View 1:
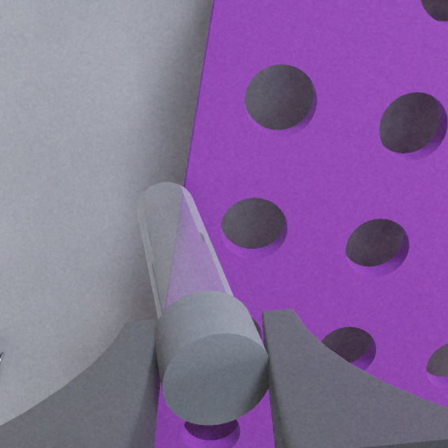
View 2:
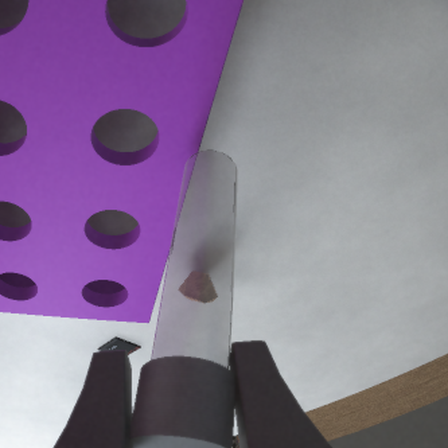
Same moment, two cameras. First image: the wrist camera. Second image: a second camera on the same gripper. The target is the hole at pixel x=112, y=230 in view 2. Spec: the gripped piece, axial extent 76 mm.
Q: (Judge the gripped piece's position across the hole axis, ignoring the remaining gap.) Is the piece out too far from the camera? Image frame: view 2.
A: No
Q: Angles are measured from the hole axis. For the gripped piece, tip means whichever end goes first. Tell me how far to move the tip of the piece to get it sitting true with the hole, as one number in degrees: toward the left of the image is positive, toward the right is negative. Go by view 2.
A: 10°
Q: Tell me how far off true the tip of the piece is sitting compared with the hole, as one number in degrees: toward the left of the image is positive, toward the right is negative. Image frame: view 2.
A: -10°
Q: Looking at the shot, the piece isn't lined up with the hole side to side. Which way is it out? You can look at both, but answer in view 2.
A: Right
